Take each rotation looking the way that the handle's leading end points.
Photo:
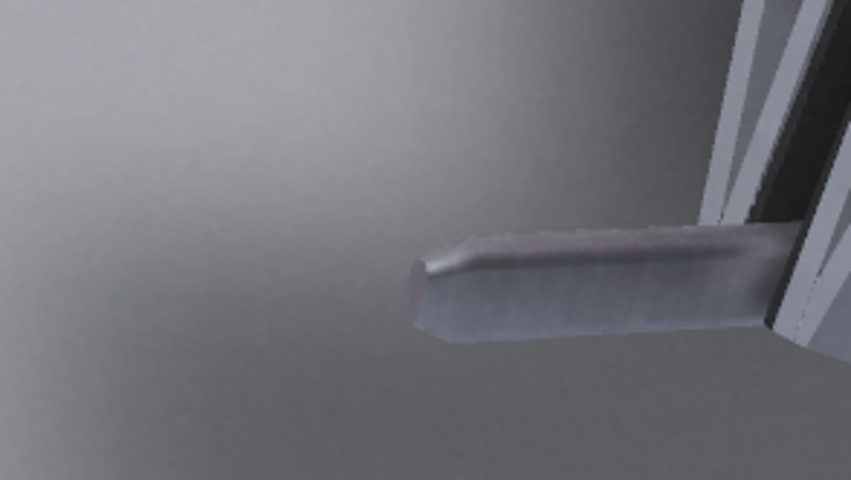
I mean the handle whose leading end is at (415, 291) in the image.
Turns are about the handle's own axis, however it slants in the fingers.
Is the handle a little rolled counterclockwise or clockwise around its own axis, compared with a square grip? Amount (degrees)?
counterclockwise, 11 deg
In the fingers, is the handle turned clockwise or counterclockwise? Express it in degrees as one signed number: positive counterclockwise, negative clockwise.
11
